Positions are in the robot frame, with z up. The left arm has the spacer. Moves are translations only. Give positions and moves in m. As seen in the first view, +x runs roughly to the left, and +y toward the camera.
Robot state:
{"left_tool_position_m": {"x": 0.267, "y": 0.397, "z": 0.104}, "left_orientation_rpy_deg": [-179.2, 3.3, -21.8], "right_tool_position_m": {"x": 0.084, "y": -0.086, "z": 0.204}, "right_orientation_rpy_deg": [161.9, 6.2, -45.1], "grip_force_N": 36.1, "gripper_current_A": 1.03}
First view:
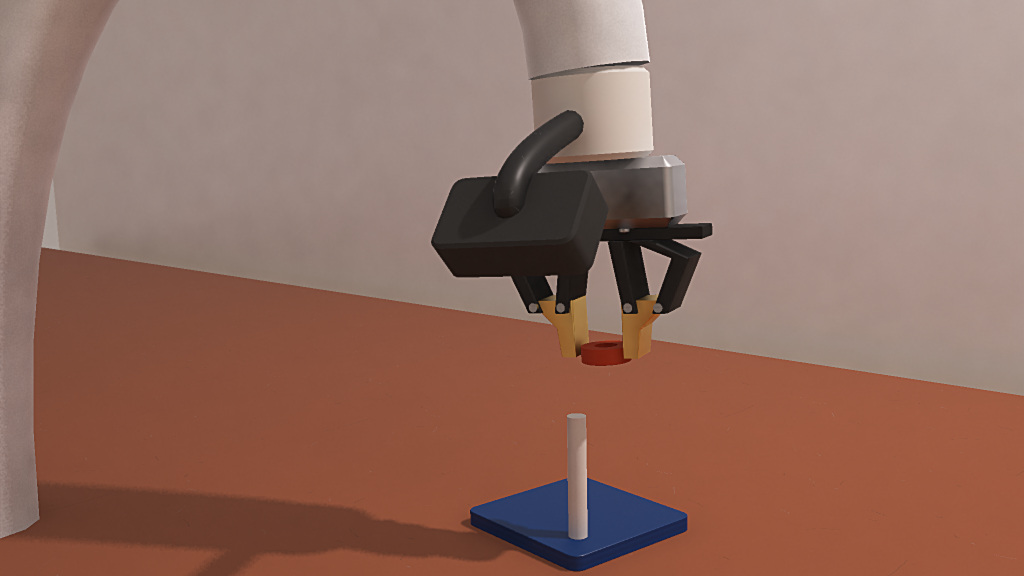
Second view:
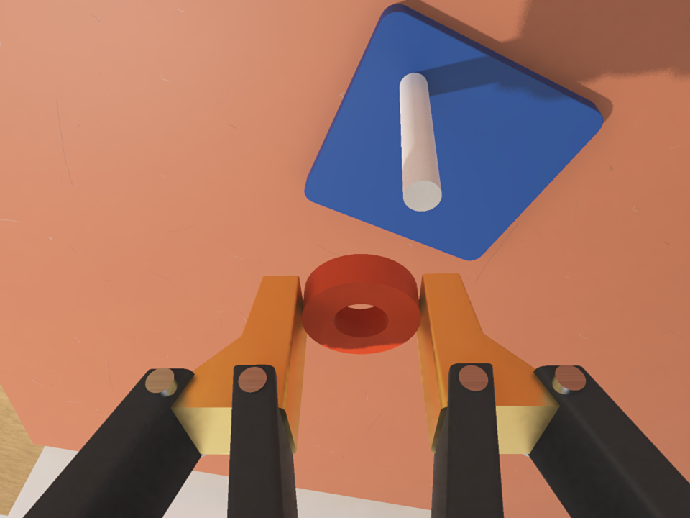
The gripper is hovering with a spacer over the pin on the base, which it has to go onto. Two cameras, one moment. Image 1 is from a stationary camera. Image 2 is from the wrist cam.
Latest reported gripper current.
1.03 A

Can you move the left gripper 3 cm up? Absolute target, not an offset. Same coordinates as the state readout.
{"x": 0.267, "y": 0.397, "z": 0.134}
